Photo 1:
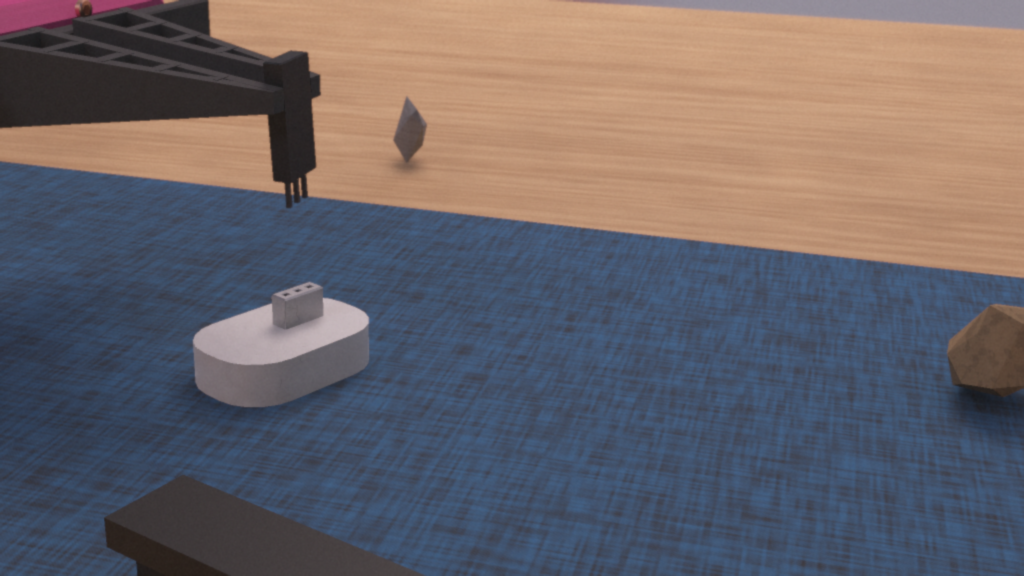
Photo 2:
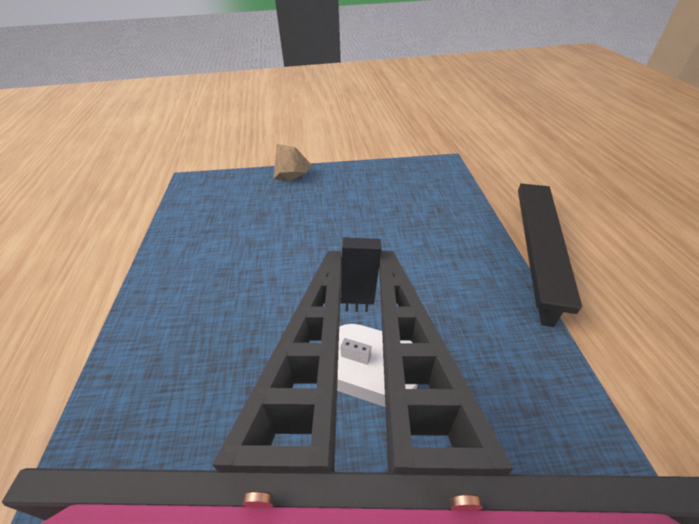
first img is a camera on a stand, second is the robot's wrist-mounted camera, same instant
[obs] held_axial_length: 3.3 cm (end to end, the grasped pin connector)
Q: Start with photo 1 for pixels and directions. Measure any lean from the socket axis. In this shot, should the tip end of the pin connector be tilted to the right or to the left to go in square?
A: It should be tilted to the left.

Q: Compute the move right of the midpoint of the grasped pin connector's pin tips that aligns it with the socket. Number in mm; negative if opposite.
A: -0.5

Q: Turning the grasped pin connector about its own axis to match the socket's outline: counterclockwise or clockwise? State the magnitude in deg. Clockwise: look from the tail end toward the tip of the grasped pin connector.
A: clockwise, 19°

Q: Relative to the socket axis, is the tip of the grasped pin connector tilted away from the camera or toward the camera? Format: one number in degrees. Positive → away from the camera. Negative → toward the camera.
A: 2

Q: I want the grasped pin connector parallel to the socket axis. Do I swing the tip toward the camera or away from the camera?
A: toward
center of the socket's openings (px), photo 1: (297, 290)
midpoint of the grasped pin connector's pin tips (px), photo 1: (297, 202)
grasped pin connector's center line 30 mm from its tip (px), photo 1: (287, 71)
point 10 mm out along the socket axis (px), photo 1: (296, 249)
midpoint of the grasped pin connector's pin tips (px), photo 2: (356, 310)
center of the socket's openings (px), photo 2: (355, 346)
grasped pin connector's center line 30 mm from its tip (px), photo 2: (361, 250)
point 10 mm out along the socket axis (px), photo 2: (355, 331)
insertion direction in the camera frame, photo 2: [0.02, 0.71, 0.70]
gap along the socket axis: 21.6 mm
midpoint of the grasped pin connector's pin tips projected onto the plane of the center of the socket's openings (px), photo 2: (357, 344)
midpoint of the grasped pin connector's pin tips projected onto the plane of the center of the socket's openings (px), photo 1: (299, 291)
